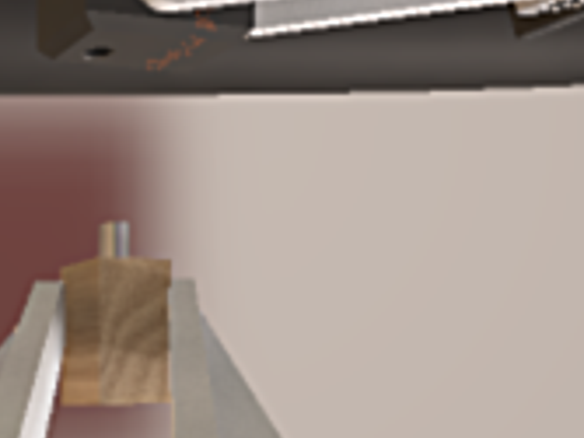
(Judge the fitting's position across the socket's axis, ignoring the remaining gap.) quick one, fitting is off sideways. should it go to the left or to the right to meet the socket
to the left
